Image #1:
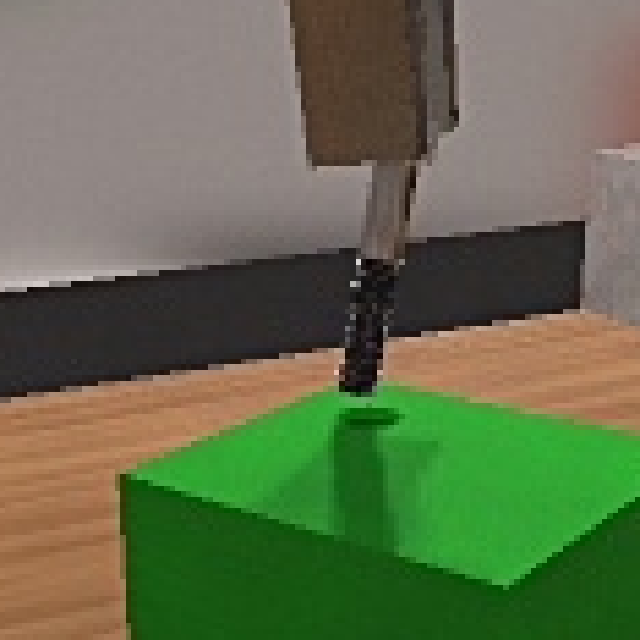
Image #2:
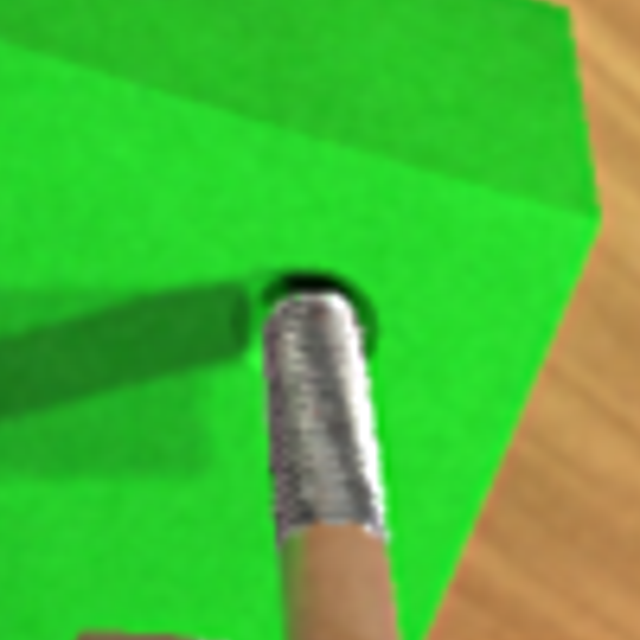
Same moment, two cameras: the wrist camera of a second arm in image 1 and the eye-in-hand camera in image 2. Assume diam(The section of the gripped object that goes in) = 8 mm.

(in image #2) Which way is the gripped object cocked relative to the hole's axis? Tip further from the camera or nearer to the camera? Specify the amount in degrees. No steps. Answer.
7 degrees nearer

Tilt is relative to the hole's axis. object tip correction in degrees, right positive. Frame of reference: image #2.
8

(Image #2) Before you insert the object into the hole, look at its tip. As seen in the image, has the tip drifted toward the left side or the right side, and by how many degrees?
The left side, 8 degrees

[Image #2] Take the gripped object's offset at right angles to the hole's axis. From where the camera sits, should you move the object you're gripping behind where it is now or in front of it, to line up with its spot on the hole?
Behind

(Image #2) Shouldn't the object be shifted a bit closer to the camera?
No
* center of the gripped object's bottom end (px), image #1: [355, 391]
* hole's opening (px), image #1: [369, 417]
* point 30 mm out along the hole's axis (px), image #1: [371, 251]
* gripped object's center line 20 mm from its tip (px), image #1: [375, 282]
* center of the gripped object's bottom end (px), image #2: [311, 328]
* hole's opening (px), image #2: [305, 328]
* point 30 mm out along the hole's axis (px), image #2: [274, 566]
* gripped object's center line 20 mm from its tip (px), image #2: [327, 510]
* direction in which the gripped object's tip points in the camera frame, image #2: [-0.18, -0.49, 0.85]
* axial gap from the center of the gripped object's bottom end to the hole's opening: 4.3 mm
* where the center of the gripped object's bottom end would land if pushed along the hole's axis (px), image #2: [314, 299]
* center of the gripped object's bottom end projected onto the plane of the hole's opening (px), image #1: [355, 414]

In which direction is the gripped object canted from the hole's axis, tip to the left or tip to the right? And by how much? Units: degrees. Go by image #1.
10 degrees left

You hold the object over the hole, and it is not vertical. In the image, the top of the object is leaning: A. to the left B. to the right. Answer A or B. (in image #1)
B
